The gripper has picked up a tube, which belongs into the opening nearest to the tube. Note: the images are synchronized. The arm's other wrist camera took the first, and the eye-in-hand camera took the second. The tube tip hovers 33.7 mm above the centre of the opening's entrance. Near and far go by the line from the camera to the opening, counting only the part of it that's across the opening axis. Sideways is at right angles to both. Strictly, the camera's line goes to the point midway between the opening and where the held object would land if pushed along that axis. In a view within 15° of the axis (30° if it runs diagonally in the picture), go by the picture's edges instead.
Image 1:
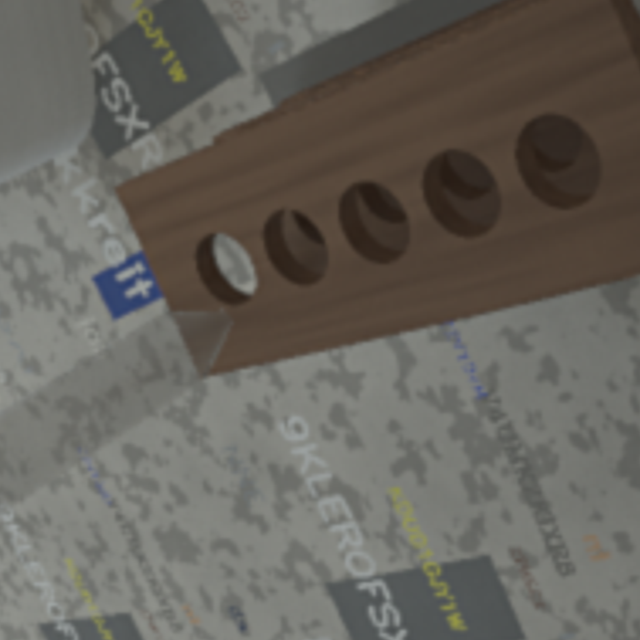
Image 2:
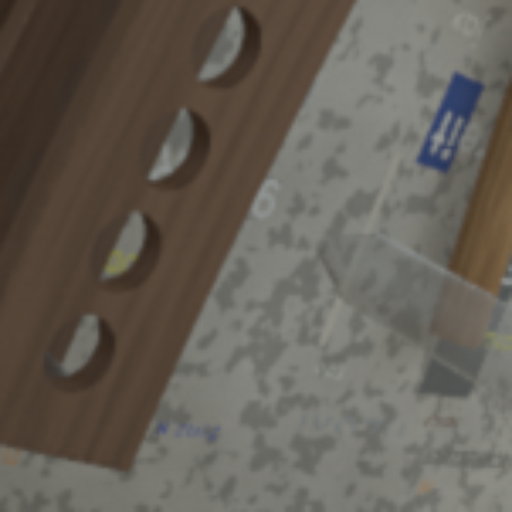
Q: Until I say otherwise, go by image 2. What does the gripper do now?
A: It's lined up and straight, so guide it straight in.

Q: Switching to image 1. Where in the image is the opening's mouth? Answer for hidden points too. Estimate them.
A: (373, 222)

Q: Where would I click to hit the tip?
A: (224, 319)

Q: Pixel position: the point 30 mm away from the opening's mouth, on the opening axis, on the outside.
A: (241, 310)

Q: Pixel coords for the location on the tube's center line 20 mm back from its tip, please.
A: (113, 391)

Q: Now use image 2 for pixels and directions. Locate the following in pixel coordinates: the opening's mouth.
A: (175, 150)

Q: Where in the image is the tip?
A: (323, 244)

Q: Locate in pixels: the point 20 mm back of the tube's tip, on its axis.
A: (432, 309)

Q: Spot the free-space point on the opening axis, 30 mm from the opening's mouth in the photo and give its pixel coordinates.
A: (304, 229)

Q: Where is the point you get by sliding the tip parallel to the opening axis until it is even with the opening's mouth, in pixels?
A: (175, 154)

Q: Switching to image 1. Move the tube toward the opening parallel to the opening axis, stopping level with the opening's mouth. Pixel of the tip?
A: (375, 219)
